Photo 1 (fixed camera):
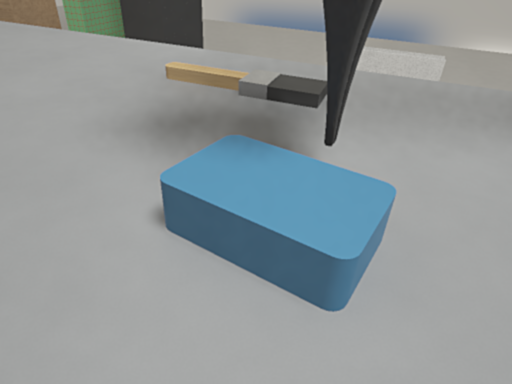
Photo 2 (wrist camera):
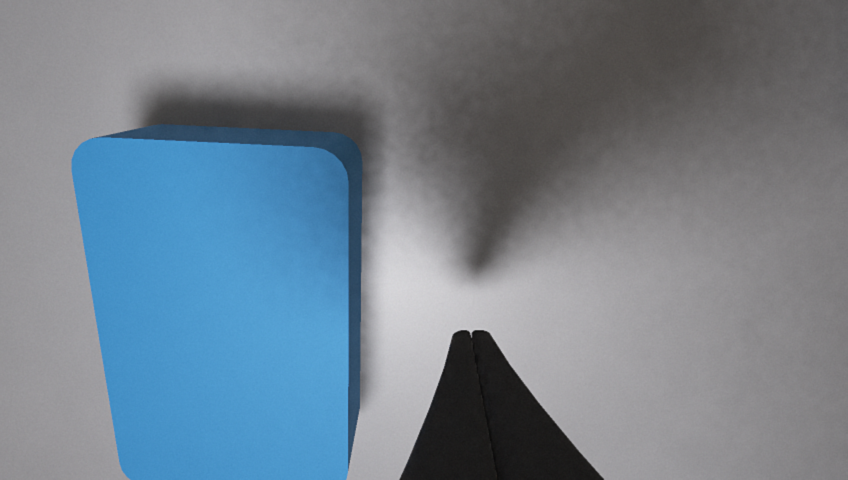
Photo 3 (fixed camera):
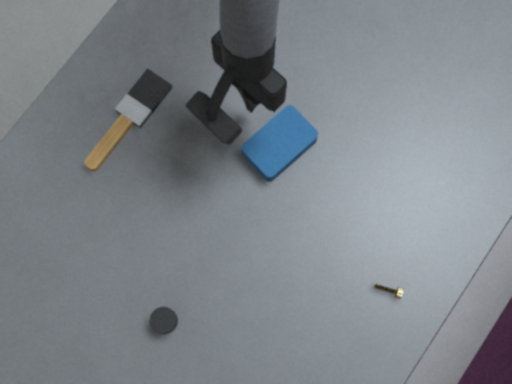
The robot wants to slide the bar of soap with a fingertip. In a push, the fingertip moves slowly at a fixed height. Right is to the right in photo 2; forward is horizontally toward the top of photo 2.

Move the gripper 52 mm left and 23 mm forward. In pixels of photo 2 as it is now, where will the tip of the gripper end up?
[243, 245]

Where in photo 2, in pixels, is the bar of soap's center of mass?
[242, 311]

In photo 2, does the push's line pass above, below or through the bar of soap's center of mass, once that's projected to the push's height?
Above it

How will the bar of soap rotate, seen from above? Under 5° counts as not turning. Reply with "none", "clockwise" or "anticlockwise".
anticlockwise

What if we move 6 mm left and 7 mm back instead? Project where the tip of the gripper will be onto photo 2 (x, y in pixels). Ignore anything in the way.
[444, 362]
